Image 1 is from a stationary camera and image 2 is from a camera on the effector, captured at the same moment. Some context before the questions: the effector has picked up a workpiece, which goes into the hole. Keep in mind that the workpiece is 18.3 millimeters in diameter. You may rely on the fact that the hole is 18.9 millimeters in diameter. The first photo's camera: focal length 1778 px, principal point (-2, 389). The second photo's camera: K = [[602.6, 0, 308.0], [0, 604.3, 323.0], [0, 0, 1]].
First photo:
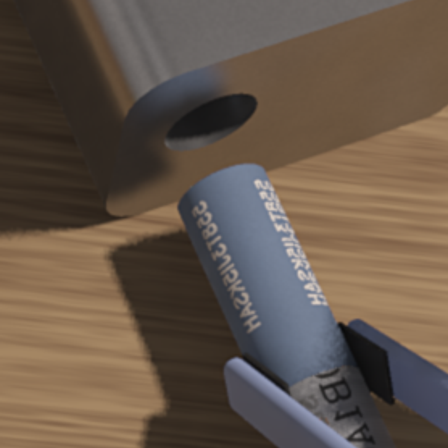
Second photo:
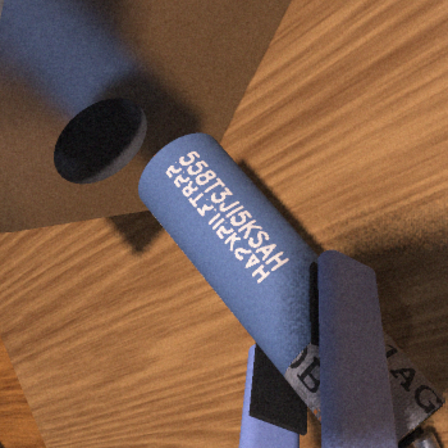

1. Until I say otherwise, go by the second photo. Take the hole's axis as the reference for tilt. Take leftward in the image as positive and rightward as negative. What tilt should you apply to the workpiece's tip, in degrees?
2°
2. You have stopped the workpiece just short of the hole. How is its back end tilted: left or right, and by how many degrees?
Left, 2°
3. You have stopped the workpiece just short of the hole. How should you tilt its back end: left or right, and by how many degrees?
Right, 2°
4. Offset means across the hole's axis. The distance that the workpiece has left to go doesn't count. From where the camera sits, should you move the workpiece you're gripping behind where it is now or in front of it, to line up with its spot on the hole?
In front
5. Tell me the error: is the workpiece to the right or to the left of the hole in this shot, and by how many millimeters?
To the right, 7.2 millimeters
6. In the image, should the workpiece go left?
Yes
